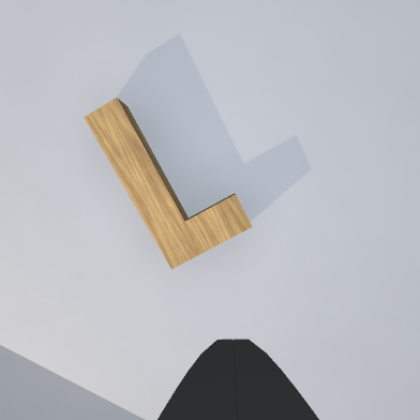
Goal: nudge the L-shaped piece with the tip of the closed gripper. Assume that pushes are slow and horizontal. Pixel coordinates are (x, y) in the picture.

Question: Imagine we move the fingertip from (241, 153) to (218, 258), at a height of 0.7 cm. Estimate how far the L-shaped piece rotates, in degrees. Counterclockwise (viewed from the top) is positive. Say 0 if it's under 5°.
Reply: -46
